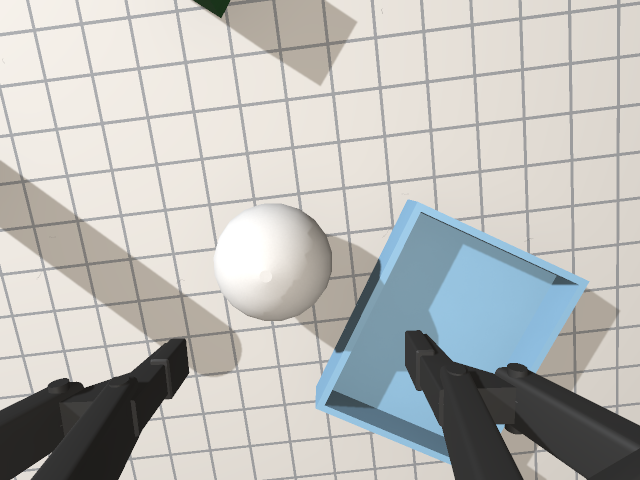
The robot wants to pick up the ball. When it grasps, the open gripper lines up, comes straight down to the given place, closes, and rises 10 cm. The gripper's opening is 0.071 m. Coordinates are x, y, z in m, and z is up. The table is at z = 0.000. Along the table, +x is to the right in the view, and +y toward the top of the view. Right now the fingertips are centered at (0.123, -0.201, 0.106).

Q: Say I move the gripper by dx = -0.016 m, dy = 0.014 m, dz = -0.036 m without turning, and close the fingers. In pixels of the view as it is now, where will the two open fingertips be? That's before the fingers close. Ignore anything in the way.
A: (179, 284) and (349, 278)

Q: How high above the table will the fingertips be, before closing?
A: 0.070 m

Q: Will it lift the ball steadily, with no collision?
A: No.
